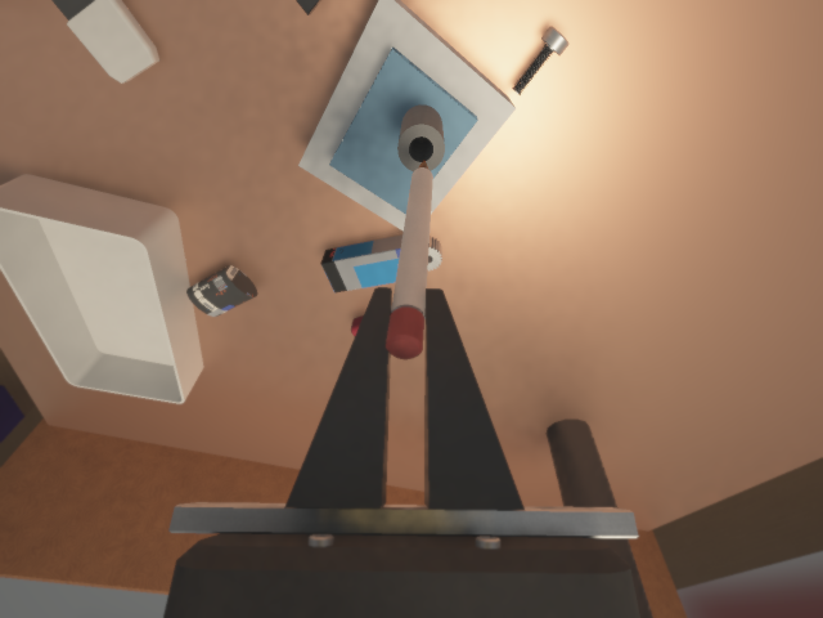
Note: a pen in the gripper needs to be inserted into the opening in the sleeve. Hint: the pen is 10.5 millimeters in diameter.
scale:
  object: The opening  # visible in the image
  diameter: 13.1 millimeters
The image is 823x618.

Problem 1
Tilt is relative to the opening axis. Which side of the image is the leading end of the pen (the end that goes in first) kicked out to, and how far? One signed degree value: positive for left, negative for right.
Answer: -2°

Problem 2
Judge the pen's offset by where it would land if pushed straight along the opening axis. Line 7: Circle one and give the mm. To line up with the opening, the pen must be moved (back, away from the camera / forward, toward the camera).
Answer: Forward, toward the camera, 5.0 mm

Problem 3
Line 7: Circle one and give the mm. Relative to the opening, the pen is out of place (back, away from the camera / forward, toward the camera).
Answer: Back, away from the camera, 5.0 mm

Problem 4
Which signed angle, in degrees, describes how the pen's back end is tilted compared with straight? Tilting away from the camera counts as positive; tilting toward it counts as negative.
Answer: +2°

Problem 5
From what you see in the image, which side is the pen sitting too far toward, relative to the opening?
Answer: The right
